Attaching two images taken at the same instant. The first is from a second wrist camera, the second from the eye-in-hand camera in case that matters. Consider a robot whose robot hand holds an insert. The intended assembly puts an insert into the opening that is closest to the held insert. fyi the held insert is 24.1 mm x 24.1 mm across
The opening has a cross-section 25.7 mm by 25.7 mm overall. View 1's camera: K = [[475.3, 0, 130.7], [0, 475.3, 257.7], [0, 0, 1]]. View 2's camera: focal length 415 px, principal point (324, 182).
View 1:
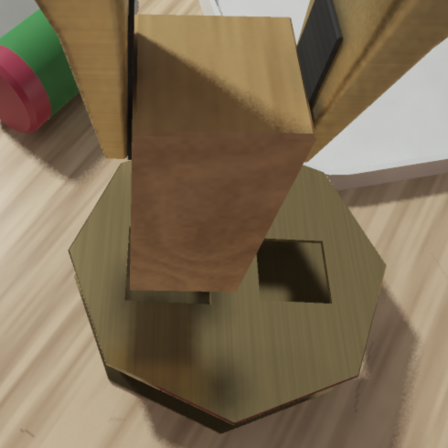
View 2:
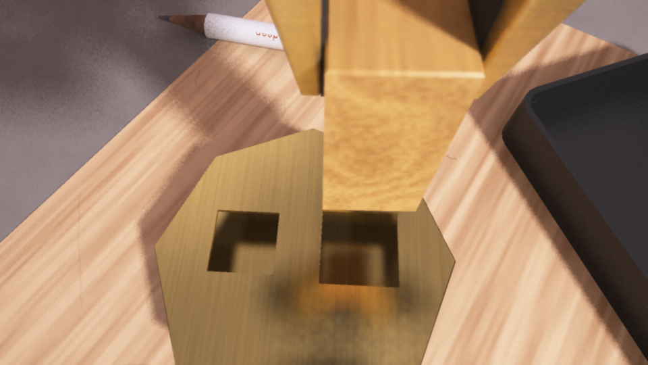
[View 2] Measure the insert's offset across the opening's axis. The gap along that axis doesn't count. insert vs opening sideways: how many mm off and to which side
2.9 mm, left
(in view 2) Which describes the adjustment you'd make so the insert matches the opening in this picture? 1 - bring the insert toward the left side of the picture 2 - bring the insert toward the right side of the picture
2
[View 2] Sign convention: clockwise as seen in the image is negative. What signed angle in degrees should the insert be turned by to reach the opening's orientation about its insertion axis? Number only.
-2
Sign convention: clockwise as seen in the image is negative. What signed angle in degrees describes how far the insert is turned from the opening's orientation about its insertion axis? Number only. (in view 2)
2
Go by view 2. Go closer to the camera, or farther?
Closer.
